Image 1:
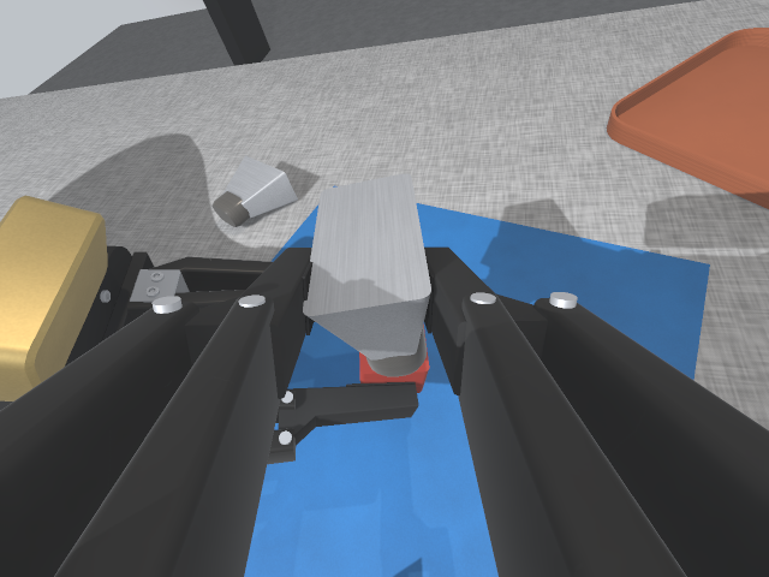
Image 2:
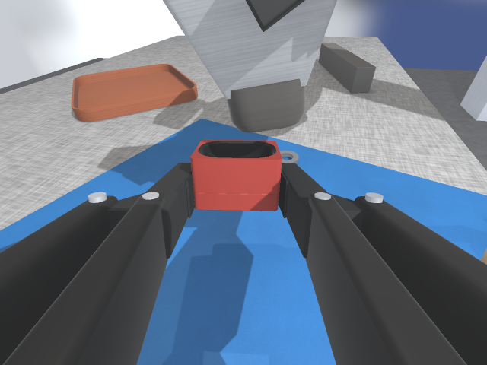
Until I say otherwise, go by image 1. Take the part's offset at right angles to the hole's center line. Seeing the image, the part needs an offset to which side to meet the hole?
The left
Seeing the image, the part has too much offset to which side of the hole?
The right
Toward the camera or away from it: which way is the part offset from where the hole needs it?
Toward
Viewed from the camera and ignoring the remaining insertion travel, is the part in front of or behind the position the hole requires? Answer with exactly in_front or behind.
in_front
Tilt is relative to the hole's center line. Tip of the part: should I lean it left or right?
Left.
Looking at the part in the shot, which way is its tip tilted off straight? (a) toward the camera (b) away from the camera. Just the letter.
a
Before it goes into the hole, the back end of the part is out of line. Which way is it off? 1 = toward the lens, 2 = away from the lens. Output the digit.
2
